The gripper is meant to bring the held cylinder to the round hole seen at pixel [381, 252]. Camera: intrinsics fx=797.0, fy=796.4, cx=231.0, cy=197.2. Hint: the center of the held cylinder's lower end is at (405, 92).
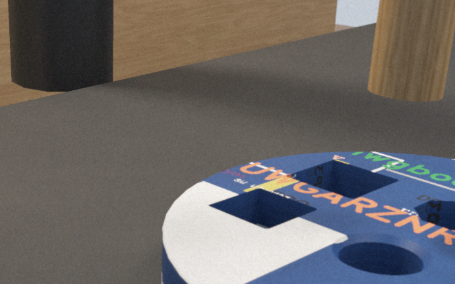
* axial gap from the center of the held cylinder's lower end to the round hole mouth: 38.9 mm
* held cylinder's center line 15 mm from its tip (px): (413, 37)
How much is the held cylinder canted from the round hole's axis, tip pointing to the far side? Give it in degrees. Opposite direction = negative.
-1
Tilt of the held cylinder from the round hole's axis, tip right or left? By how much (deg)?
1° left
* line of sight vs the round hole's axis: 66°
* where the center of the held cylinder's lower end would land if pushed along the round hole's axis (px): (388, 222)
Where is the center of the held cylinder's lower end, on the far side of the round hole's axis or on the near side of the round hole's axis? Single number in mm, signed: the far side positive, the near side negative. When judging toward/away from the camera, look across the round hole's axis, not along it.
21.8
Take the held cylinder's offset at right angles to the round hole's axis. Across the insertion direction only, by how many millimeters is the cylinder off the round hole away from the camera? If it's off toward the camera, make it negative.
+21.8 mm
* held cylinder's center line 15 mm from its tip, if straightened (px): (412, 37)
